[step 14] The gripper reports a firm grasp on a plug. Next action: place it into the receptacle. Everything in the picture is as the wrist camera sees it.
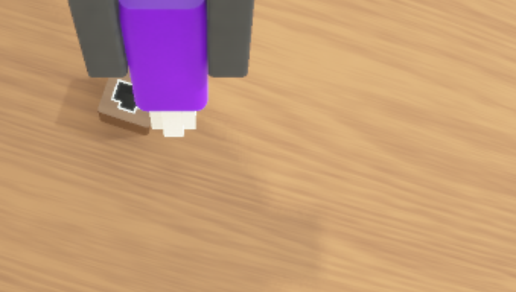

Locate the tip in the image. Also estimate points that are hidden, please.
[174, 118]
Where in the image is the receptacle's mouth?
[131, 95]
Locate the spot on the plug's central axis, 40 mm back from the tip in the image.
[166, 32]
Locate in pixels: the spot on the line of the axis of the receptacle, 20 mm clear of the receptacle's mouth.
[131, 81]
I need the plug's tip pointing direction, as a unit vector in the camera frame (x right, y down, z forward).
[0.00, 0.46, 0.89]
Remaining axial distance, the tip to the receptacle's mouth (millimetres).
Hard to tell when looking along the axis: roughly 50 to 77 mm. A side view would settle it.
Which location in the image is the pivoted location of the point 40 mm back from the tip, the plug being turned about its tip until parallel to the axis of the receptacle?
[187, 81]
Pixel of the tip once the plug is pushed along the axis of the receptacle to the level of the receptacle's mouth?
[160, 157]
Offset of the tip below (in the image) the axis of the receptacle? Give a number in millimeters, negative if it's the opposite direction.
23.5
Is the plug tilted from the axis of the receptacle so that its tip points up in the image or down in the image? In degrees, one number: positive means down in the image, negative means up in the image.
17
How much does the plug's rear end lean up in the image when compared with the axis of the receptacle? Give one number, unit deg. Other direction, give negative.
17
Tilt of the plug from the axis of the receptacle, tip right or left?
Right
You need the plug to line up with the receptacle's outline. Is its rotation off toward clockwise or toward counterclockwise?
It's off toward counterclockwise.
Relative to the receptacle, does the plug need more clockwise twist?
Yes.
